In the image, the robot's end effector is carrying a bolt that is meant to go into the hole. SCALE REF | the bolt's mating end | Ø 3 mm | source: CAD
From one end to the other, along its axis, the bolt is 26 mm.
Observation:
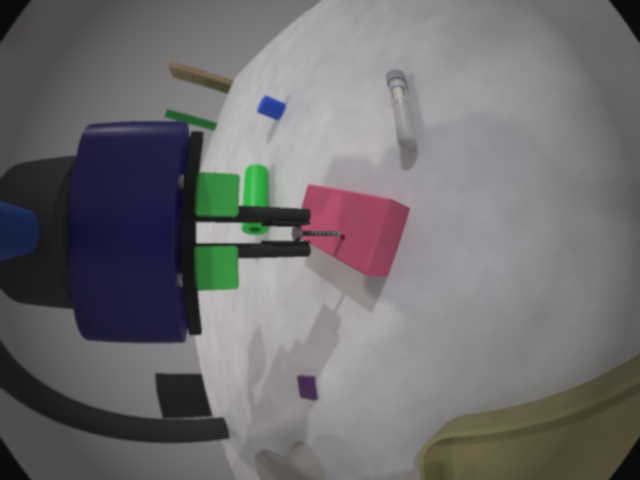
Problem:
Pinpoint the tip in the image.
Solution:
(339, 233)
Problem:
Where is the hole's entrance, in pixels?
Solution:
(342, 238)
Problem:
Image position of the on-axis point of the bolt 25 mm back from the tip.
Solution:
(295, 233)
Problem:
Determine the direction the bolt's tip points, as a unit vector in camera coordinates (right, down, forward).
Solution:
[0.89, 0.00, 0.47]
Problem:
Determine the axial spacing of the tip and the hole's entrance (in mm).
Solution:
3.0 mm
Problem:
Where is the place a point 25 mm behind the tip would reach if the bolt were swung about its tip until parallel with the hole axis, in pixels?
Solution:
(299, 225)
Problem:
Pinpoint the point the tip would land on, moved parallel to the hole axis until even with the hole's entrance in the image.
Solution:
(343, 234)
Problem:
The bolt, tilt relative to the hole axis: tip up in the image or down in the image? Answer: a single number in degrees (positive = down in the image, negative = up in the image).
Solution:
-10
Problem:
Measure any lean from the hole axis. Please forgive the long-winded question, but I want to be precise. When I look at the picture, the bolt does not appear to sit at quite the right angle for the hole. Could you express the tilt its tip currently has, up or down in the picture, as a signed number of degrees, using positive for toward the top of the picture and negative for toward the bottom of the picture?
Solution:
+10°
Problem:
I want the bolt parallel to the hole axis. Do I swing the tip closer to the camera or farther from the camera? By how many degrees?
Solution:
farther, 8°
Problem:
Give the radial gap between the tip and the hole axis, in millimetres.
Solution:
1.8 mm
